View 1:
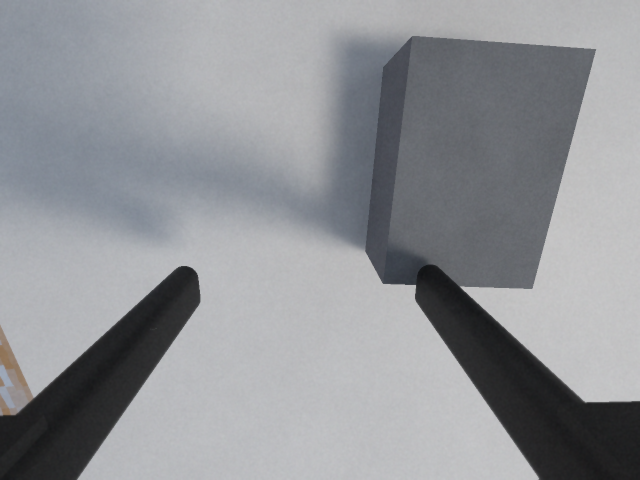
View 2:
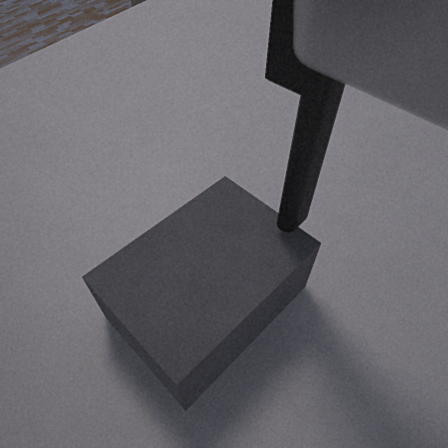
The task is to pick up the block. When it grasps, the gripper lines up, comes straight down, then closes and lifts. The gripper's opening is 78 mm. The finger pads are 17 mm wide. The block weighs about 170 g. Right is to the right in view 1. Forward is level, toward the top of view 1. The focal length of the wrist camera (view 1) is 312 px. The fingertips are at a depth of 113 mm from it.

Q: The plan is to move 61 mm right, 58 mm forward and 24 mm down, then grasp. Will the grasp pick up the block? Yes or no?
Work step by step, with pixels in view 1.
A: Open fingertips: (365, 120) and (563, 122)
Their height above the table: 20 mm
Way in: clear.
The fingers overlap it by 19 mm from their tips.
Width at the pads: 58 mm
Once gripped, the pads press on it head-on.
Weight: about 170 g
Center of mass: (454, 173), 20 mm horizontally from the middle of where it's gripped
The pads can hold that.
Answer: Yes

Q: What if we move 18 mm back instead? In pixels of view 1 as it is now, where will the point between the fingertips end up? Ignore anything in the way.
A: (308, 331)

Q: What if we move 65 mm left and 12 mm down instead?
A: (143, 276)

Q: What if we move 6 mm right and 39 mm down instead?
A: (320, 252)

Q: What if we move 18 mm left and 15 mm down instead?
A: (263, 271)
